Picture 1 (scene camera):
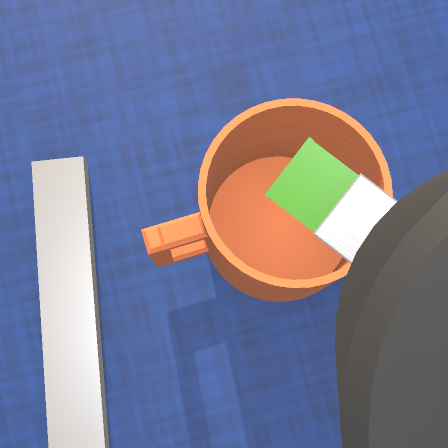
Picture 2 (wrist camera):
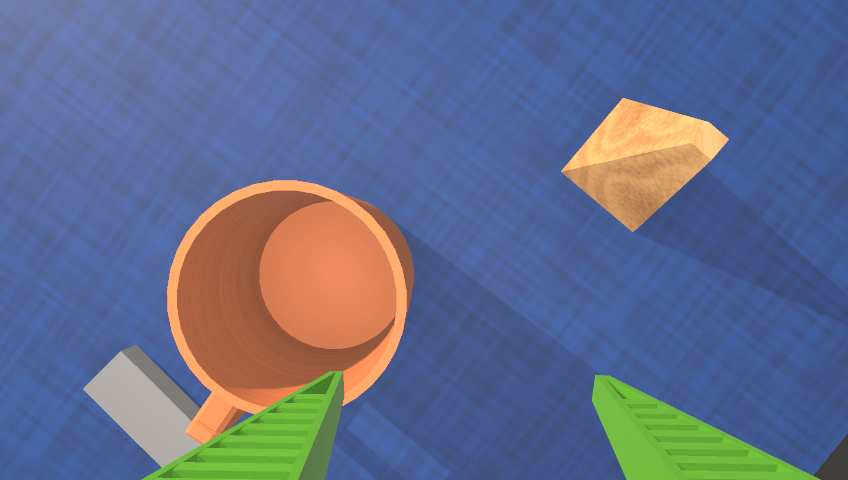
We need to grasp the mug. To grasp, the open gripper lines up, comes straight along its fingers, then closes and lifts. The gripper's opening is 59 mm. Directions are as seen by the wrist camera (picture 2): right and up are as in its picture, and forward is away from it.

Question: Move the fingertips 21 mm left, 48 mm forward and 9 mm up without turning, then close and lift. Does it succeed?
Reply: No

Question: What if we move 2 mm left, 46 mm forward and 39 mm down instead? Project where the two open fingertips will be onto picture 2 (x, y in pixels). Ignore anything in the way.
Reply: (362, 456) and (536, 459)

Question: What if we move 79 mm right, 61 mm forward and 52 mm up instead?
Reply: (584, 193) and (743, 194)

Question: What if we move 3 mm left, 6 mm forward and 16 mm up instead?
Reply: (334, 311) and (570, 314)
